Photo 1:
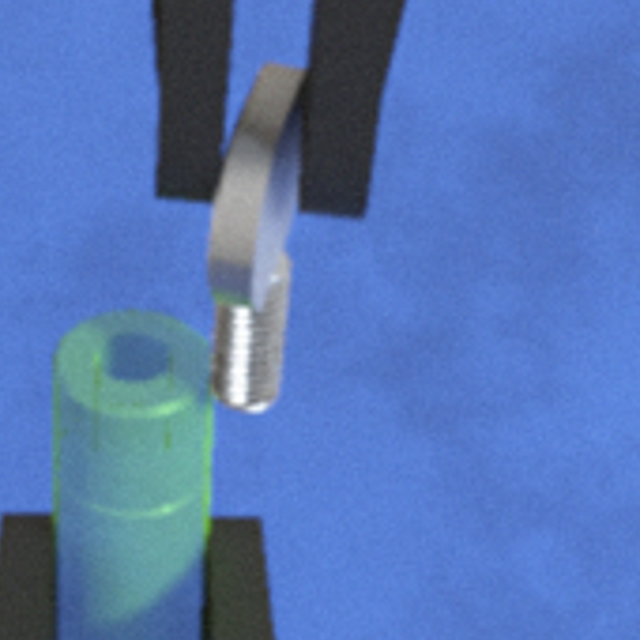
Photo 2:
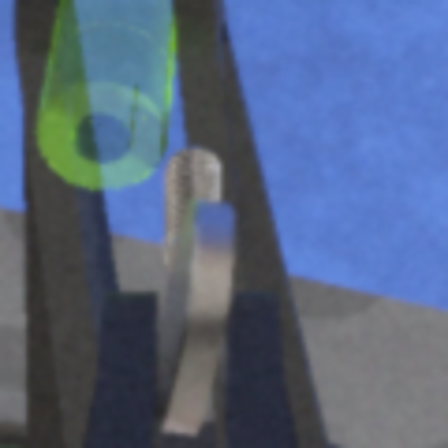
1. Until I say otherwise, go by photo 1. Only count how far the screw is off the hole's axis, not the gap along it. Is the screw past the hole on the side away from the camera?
No
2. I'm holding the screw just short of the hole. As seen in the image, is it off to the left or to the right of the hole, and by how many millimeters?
To the right, 8 mm
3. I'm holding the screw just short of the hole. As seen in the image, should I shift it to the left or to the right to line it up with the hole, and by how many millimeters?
To the left, 8 mm
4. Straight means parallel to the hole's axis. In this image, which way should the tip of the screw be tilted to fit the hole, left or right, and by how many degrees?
Right, 2 degrees
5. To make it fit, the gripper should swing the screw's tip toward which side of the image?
Right
